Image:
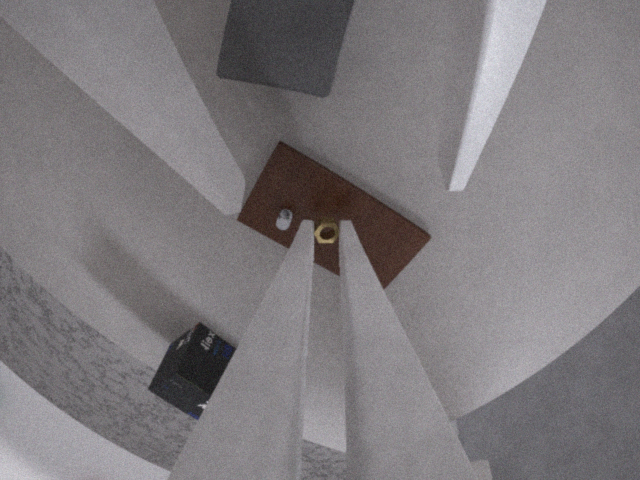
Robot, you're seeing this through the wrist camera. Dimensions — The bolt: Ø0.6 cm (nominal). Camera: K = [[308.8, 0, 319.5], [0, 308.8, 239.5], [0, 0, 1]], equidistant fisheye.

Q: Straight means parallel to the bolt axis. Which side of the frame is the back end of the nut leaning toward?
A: Right

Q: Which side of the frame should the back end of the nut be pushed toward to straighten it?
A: Left

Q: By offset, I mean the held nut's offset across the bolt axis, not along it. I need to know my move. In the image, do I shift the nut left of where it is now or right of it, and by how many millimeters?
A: Left of it, 17.5 mm

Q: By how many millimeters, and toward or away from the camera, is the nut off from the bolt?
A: 5.2 mm toward the camera.

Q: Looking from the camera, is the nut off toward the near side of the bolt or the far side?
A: Near side

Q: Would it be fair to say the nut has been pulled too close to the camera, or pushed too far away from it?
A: pulled
